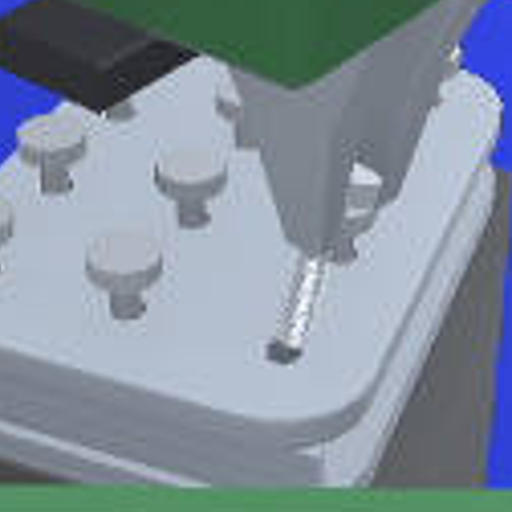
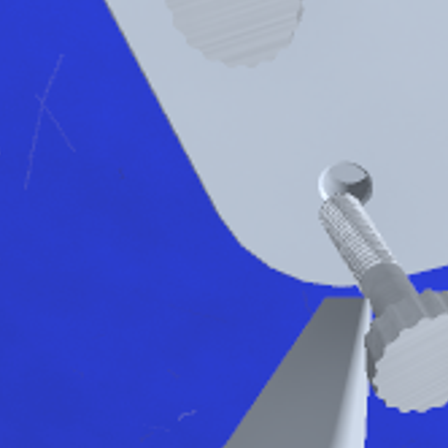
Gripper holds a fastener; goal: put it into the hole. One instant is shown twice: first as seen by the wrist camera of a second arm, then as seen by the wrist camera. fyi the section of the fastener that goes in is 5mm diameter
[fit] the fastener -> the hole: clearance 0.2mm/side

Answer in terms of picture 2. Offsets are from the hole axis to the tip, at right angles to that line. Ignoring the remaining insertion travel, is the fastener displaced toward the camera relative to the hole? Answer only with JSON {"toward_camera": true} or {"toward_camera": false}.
{"toward_camera": false}
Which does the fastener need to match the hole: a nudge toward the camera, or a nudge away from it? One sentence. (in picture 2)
It needs a nudge toward the camera.
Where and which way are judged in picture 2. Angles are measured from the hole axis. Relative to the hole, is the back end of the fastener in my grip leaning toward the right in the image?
Yes
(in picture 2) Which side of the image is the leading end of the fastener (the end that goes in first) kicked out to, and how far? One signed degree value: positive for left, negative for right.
23°
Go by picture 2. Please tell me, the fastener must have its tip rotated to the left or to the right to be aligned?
To the right.
